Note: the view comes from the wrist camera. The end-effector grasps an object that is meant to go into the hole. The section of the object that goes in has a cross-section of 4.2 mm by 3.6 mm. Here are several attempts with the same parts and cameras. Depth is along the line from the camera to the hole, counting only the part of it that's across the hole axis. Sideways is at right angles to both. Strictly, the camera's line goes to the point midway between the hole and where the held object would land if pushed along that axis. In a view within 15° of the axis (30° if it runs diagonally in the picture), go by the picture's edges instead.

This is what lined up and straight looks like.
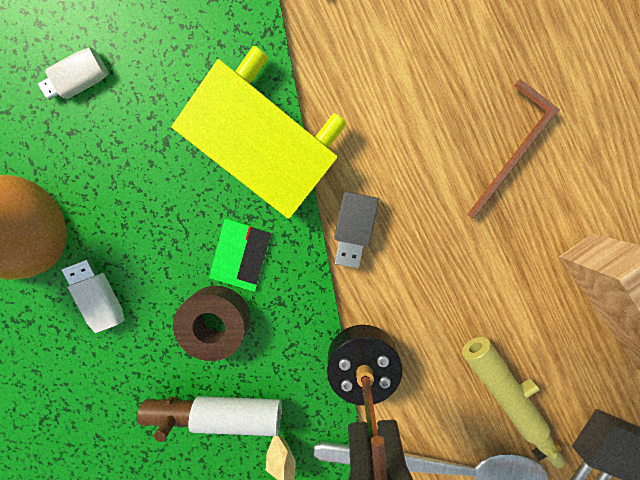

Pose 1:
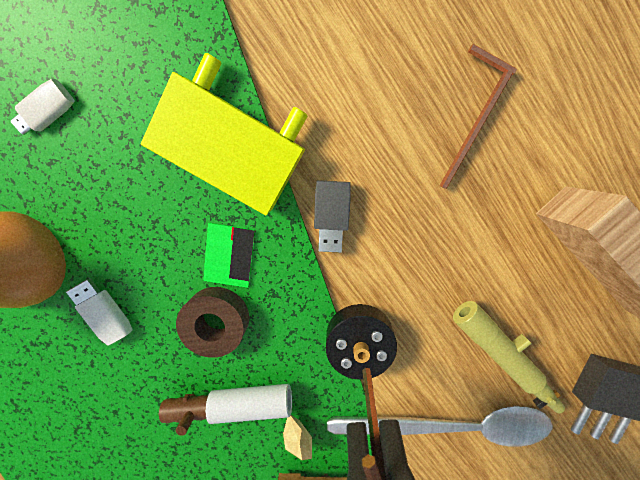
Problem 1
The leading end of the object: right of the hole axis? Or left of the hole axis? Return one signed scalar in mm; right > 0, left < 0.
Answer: 1.2
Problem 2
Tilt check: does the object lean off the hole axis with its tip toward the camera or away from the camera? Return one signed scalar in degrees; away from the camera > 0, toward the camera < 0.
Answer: -5
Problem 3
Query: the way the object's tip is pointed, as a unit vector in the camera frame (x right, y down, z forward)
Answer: [0.01, -0.31, 0.95]

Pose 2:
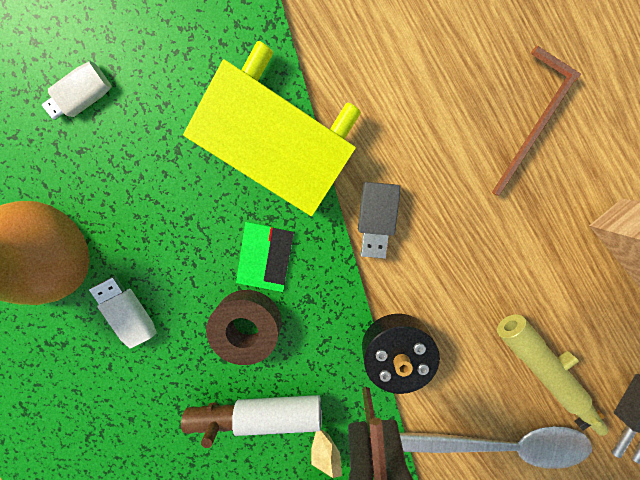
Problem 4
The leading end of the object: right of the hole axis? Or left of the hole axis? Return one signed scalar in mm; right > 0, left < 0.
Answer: -19.8
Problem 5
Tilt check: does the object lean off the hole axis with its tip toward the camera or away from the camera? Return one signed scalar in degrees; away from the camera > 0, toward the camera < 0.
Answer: 11
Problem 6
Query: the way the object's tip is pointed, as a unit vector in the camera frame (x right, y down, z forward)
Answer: [0.02, -0.03, 1.00]

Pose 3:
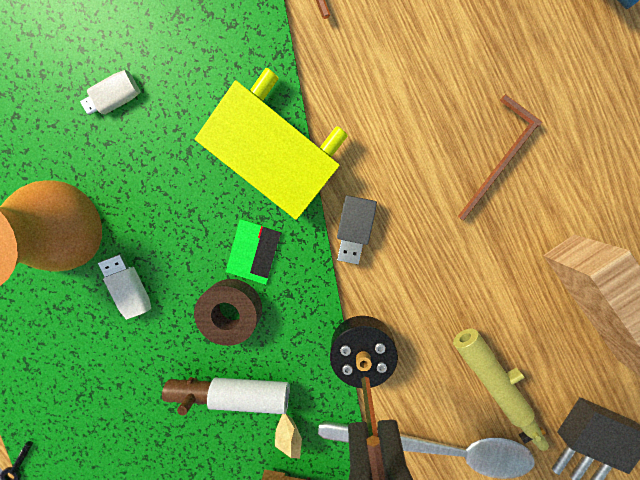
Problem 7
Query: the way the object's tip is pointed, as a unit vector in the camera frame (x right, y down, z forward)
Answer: [0.01, -0.17, 0.98]

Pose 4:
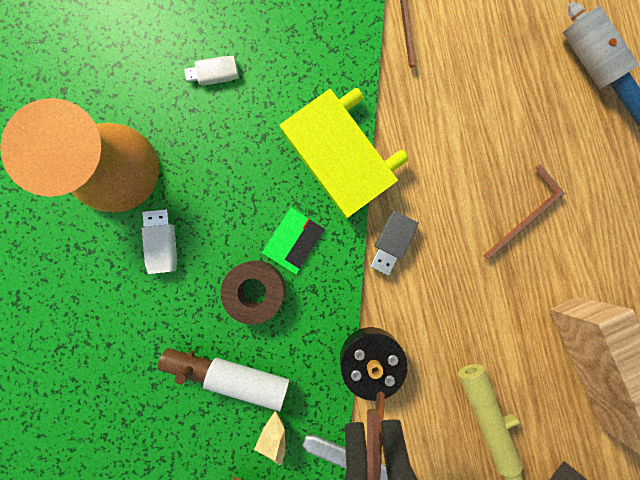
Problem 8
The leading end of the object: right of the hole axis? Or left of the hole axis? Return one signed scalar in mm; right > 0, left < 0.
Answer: -1.9
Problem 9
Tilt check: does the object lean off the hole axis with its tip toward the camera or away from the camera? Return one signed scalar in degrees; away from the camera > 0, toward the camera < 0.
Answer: 5
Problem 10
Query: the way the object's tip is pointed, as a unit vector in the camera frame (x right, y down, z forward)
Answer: [0.17, 0.04, 0.98]

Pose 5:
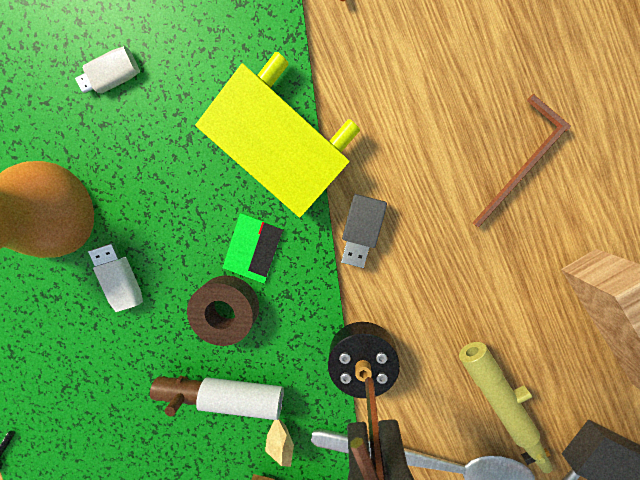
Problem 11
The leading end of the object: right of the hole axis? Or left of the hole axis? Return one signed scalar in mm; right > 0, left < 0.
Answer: 2.6
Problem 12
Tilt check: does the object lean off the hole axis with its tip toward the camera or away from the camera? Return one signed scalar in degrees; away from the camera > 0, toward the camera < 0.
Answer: 1
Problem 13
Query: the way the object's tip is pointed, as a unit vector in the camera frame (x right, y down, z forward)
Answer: [0.05, -0.17, 0.98]

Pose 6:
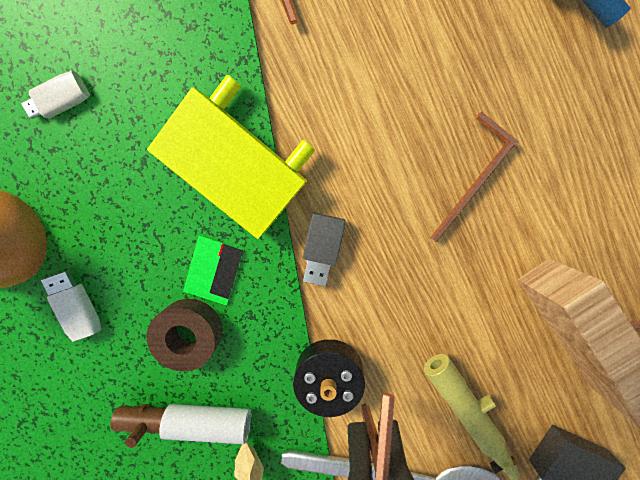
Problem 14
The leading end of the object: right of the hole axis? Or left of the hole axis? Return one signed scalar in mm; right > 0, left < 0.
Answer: 17.3
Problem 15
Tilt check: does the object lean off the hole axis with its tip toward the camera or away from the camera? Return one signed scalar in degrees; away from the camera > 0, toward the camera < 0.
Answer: 21
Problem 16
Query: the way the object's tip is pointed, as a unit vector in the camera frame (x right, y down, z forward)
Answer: [0.01, 0.20, 0.98]

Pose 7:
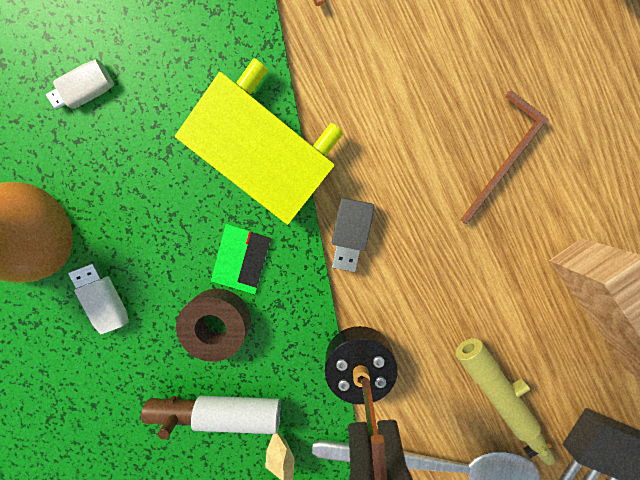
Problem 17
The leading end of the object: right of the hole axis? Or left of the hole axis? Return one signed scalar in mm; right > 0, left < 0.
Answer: 1.8
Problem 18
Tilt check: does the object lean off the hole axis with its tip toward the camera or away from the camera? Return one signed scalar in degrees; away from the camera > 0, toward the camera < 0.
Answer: 1
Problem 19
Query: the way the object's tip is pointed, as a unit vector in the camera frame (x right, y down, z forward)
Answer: [0.01, -0.16, 0.99]
